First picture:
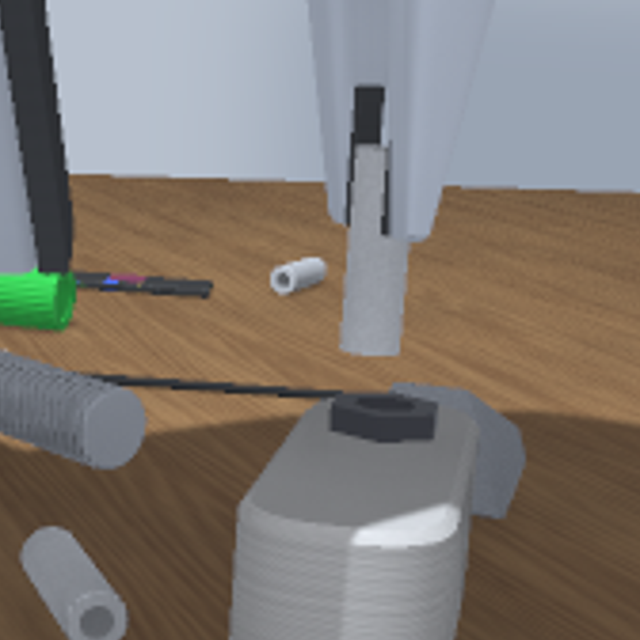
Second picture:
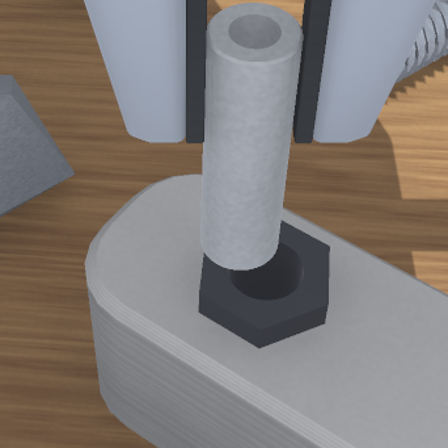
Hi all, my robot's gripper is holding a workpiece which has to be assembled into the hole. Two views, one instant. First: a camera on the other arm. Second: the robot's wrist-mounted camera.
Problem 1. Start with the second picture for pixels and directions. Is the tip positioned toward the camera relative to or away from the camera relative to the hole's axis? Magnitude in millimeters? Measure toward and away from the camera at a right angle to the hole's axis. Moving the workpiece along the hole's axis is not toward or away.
toward, 2 mm

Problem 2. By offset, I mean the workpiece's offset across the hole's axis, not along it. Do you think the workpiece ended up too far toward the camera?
Yes

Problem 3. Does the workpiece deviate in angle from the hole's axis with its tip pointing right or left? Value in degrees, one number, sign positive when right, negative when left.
0

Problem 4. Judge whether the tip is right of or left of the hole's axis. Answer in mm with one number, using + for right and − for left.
-4

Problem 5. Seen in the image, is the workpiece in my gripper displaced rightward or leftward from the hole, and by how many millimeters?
Leftward, 4 mm
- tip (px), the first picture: (369, 350)
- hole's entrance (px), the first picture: (385, 403)
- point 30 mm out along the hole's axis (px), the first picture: (402, 212)
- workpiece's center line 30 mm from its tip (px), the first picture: (386, 157)
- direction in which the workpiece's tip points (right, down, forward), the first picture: [-0.07, 0.97, 0.24]
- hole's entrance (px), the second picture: (265, 269)
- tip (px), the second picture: (239, 239)
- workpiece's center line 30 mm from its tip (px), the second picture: (253, 44)
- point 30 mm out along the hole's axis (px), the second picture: (283, 93)
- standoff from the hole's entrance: 8 mm
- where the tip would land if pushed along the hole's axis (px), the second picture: (236, 278)
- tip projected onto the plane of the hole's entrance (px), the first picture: (365, 398)

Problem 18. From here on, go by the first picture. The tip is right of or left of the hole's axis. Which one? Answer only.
left
